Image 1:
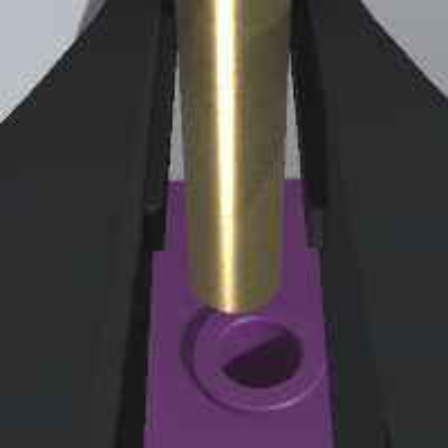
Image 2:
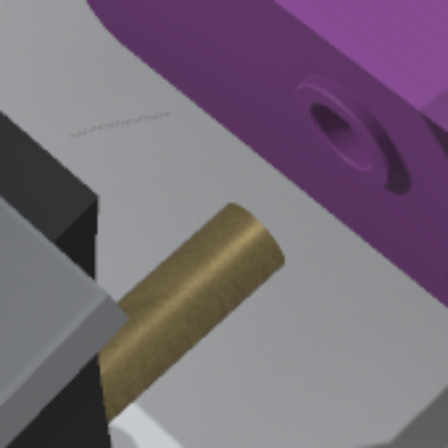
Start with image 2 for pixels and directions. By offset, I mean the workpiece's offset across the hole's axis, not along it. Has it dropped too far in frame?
Yes

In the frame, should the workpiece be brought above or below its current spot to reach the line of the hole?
Above

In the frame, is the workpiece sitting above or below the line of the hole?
Below

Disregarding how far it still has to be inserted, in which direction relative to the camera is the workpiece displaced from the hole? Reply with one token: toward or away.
toward
